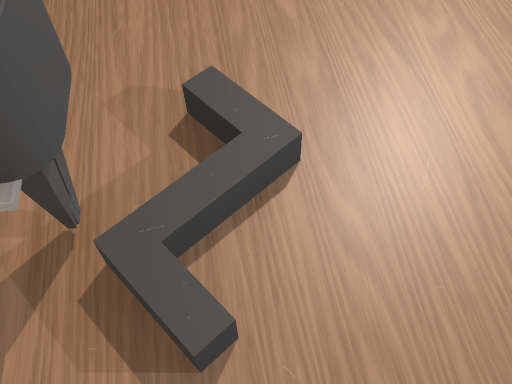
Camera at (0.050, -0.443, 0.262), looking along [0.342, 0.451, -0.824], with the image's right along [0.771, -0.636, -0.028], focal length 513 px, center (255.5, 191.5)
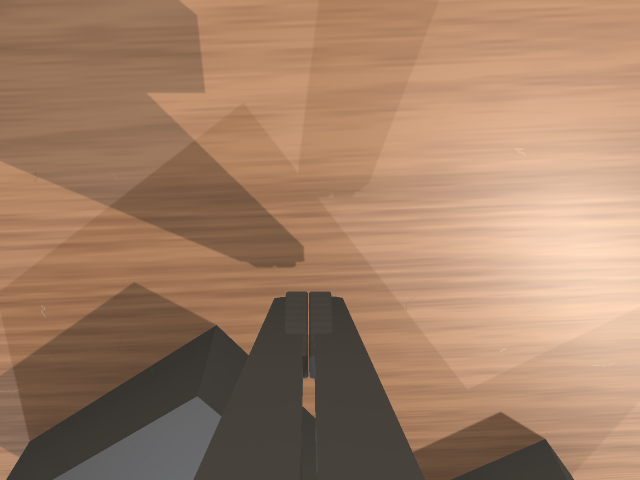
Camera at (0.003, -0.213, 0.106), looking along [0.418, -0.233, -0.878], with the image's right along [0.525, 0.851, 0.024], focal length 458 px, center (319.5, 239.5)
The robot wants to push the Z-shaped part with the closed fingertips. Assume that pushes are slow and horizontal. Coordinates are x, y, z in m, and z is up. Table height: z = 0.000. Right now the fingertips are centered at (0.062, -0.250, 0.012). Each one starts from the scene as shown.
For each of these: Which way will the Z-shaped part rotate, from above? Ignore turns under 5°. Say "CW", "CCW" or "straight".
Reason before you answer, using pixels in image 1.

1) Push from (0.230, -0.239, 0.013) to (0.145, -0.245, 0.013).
Center of mass: (206, 196)
Path: (280, 72) to (185, 138)
Looking along the push, its line passes 0.044 m right of the center of mass.
Pushing on the right turns it counterclockwise.
Answer: CCW

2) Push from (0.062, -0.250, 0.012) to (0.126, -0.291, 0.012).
Center of mass: (206, 196)
Path: (74, 216) to (204, 200)
Looking along the push, its line passes 0.002 m right of the center of mass.
The fingertip meets that side 54° from head-on, so it slides along it, and the force ends up right of the center of mass.
That turns it counterclockwise.
Answer: CCW

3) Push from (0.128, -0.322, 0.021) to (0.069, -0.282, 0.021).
Center of mass: (206, 196)
Path: (237, 226) to (107, 238)
Looking along the push, its line passes 0.027 m left of the center of mass.
Pushing on the left turns it clockwise.
Answer: CW

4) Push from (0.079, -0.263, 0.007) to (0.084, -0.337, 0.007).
Center of mass: (206, 196)
Path: (113, 219) to (192, 305)
Looking along the push, its line passes 0.048 m right of the center of mass.
Pushing on the right turns it counterclockwise.
Answer: CCW

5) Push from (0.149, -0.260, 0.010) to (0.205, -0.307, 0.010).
Center of mass: (206, 196)
Path: (204, 151) to (320, 151)
Looking along the push, its line passes 0.037 m left of the center of mass.
Pushing on the left turns it clockwise.
Answer: CW

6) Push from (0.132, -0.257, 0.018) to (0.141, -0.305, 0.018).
Center of mass: (206, 196)
Path: (178, 156) to (239, 197)
Looking along the push, its line passes 0.009 m left of the center of mass.
Pushing on the left turns it clockwise.
Answer: CW

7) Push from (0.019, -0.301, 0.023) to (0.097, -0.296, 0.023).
Center of mass: (206, 196)
Path: (37, 319) to (164, 225)
Looking along the push, its line passes 0.004 m right of the center of mass.
That leaves almost no lever to turn it.
Answer: straight

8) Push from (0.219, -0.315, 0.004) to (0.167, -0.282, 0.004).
Center of mass: (206, 196)
Path: (344, 152) to (249, 164)
Looking along the push, its line passes 0.027 m right of the center of mass.
Pushing on the right turns it counterclockwise.
Answer: CCW
